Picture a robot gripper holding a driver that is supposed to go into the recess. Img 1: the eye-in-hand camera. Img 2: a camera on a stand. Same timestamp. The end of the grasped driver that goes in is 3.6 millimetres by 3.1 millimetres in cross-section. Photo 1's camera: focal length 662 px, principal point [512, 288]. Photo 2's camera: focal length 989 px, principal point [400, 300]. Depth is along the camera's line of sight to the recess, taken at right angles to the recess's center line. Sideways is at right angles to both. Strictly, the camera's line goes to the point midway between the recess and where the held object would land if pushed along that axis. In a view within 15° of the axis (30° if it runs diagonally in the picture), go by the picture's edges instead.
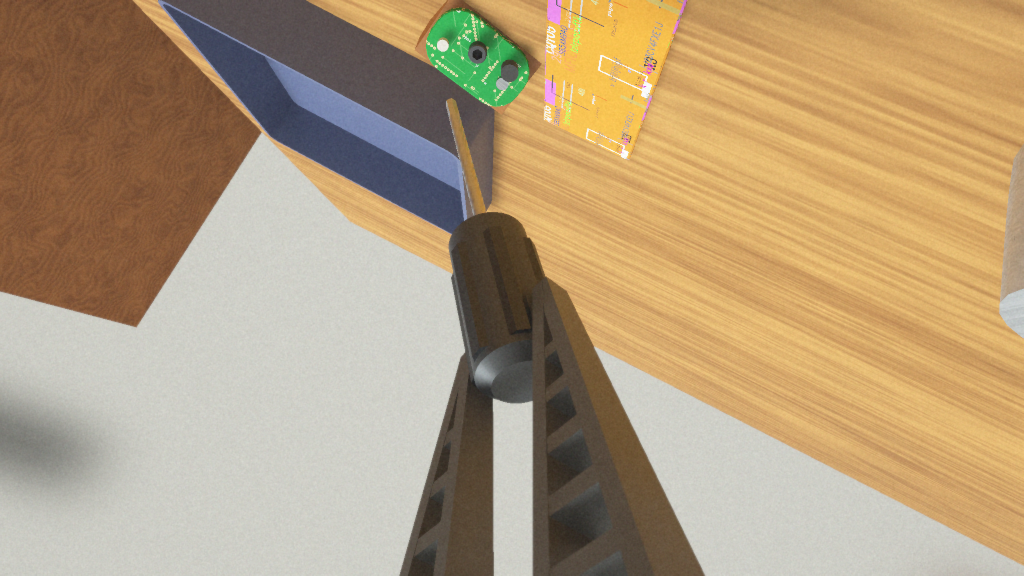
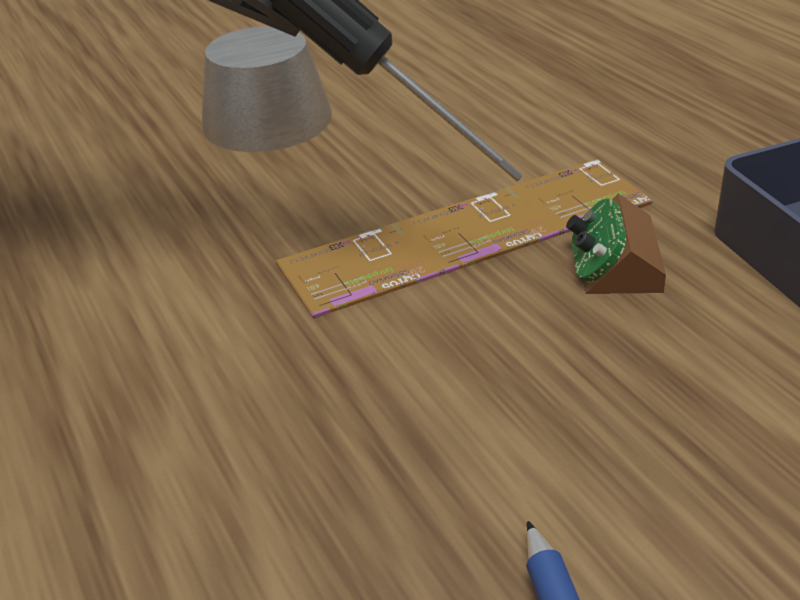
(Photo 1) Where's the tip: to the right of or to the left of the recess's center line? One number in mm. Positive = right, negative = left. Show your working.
Tip at [450, 102], recess at [477, 54]
Gap along the axis ≈ 38.6 mm
Pushed straight in, it lands at [456, 67]
Its miss has a component of 18.5 px left
Scale that way ≈ 2.66 px/mm
Offset = 18.5 / 2.66 = 7.0 mm
=> -7.0

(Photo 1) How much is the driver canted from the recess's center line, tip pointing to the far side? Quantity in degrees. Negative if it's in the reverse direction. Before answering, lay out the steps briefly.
Tip at [450, 102]
50 mm back along its center line: [473, 190]
If it were straight, that would be at [439, 167]
The difference has a component of 20.6 px to the far side
At about 3.28 px/mm, that's 20.6 / 3.28 = 6.3 mm
Its tail end leans asin(6.3 / 50) = 7° that way, so its tip points to the near side
=> -7

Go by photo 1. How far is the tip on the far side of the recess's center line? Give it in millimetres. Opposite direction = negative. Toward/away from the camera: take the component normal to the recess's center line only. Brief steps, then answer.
Photo 1: tip at [450, 102], recess at [477, 54]
Photo 2: tip at [519, 178], recess at [579, 238]
Let g be the gap along the axis, d the offset away from photo 1's camera, and s the offset to the right in photo 1
s ≈ -7.0 mm
In photo 1 it looks 16.1 mm out along the axis: 0.28 g + 0.96 d + 0.05 s = 16.1
In photo 2 it looks 32.1 mm out along the axis: 0.9 g + 0.02 d + 0.43 s = 32.1
Solving: g = 38.9 mm, d = 5.8 mm
=> 5.8

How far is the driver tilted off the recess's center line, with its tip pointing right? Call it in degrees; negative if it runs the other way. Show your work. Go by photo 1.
Tip at [450, 102]
50 mm back along its center line: [473, 190]
If it were straight, that would be at [439, 167]
The difference has a component of 37.8 px right
At about 3.64 px/mm, that's 37.8 / 3.64 = 10.4 mm
Its tail end leans asin(10.4 / 50) = 12° that way, so its tip points left
=> -12
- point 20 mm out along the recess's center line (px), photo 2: [542, 212]
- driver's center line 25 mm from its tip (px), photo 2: [470, 136]
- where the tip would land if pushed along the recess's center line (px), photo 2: [595, 228]

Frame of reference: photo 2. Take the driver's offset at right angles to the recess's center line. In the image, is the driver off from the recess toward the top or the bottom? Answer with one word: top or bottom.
top

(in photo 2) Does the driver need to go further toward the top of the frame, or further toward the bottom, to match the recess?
Further toward the bottom
